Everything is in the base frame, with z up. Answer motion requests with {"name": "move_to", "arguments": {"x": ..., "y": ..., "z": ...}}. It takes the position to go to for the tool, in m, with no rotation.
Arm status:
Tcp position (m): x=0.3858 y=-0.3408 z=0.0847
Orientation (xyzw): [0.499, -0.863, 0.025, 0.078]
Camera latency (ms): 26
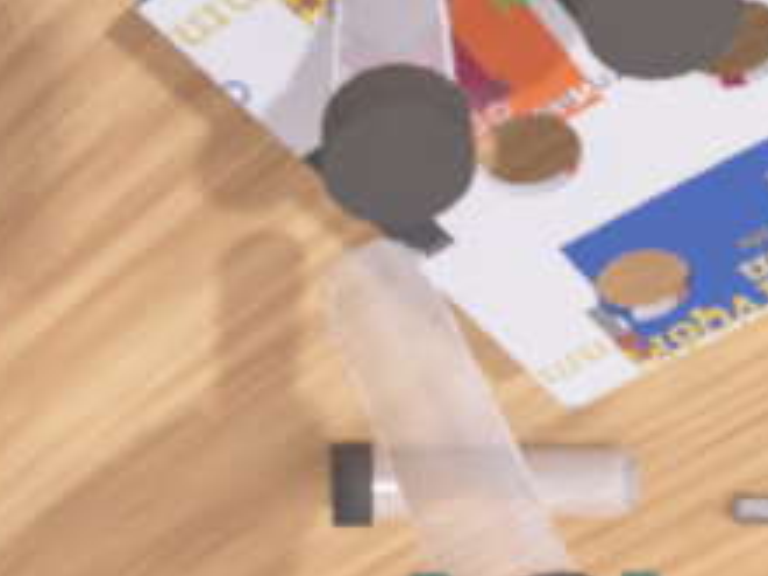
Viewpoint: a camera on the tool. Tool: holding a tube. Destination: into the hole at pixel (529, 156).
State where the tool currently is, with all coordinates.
x=0.3858 y=-0.3408 z=0.0847
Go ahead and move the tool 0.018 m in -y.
{"name": "move_to", "arguments": {"x": 0.3858, "y": -0.3588, "z": 0.0847}}
